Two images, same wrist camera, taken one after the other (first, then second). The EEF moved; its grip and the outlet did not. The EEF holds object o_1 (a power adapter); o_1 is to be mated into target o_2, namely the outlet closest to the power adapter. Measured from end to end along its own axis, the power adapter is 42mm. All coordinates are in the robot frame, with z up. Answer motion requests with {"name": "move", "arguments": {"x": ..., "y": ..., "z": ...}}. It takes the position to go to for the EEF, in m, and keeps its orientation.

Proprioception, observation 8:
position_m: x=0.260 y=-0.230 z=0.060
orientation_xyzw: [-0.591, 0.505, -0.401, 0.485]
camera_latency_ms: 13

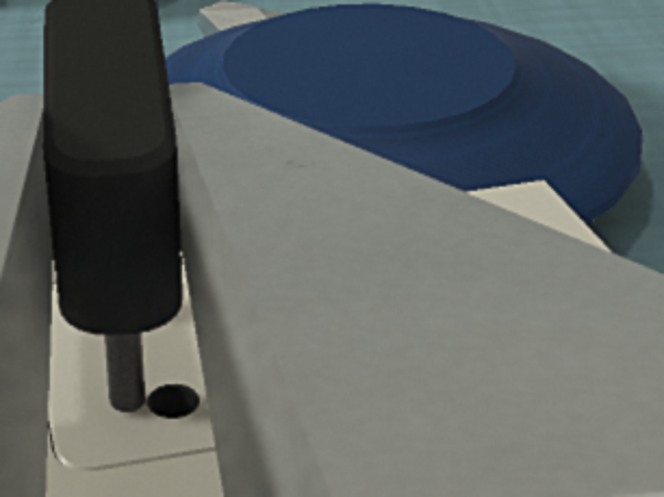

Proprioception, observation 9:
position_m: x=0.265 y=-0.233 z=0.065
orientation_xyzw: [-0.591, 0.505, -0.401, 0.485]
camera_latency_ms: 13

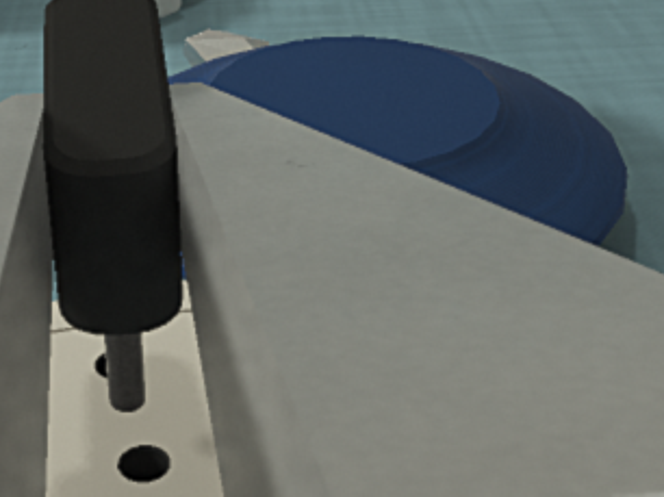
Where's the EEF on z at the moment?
0.065 m

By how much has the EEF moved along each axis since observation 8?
x=0.005 y=-0.003 z=0.005
